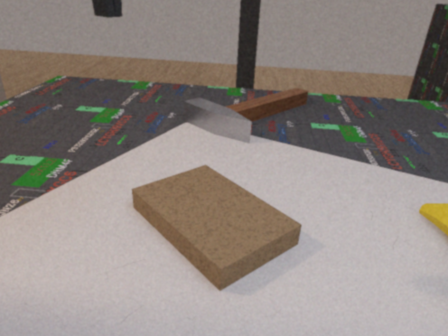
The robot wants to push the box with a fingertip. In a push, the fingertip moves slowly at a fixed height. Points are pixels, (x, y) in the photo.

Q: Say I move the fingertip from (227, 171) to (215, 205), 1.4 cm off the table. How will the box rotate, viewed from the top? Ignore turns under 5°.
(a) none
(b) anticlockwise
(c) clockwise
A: b
